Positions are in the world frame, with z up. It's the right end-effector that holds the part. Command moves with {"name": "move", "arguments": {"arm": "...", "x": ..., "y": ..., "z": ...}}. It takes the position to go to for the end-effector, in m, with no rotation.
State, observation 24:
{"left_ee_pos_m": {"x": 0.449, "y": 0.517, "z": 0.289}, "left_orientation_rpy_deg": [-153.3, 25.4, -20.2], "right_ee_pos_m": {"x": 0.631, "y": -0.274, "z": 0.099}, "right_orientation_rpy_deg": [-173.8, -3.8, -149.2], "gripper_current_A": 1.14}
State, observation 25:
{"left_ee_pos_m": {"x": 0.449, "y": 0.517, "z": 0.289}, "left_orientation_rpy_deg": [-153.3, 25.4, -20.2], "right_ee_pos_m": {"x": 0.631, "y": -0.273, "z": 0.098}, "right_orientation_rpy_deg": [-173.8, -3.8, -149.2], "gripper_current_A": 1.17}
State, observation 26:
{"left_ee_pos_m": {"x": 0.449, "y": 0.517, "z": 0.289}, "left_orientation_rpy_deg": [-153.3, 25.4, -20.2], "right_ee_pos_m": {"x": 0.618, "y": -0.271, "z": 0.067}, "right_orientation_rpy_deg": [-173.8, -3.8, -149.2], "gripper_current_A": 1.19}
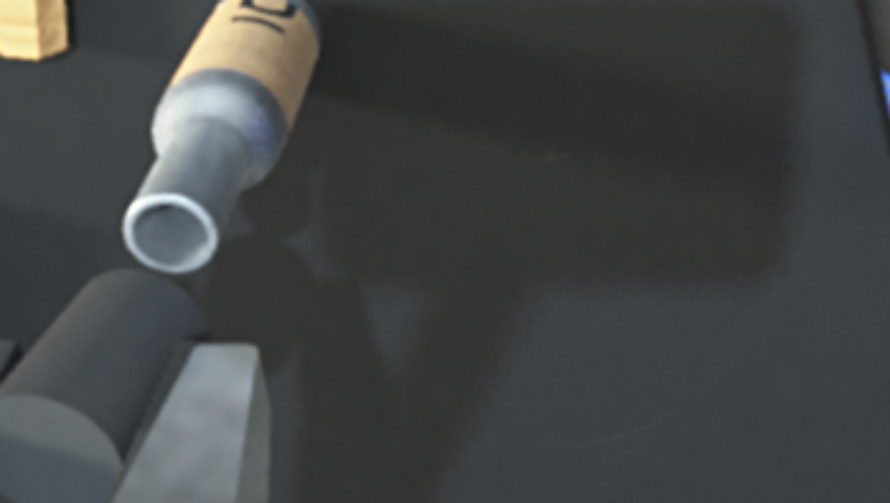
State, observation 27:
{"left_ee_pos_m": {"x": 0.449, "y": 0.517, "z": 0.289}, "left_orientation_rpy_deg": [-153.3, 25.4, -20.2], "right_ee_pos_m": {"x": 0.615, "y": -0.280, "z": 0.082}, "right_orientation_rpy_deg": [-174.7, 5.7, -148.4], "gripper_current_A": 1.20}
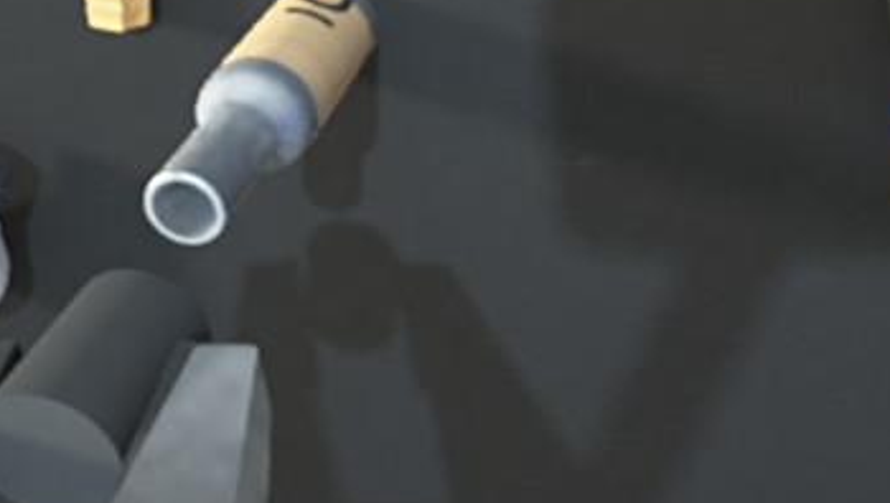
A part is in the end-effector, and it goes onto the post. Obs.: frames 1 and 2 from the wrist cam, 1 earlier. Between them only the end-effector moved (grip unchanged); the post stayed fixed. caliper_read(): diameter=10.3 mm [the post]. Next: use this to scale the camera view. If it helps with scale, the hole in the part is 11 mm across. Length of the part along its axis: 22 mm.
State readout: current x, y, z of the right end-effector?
{"x": 0.615, "y": -0.280, "z": 0.082}
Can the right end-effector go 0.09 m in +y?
{"name": "move", "arguments": {"arm": "right", "x": 0.615, "y": -0.190, "z": 0.082}}
